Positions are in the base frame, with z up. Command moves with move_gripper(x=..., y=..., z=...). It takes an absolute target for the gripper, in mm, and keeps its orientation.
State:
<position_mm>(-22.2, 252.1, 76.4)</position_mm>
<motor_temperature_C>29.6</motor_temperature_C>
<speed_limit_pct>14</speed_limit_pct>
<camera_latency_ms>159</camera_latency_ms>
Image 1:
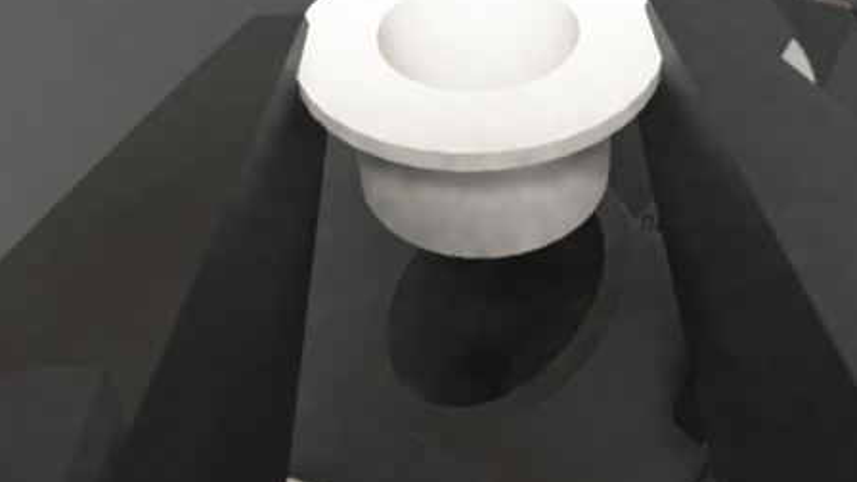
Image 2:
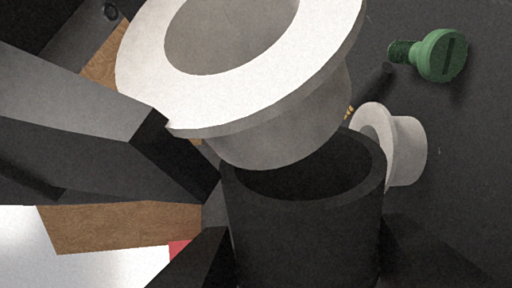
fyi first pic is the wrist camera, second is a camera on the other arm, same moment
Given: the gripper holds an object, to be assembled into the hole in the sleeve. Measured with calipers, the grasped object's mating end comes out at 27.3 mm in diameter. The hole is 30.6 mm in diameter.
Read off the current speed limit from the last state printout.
14%
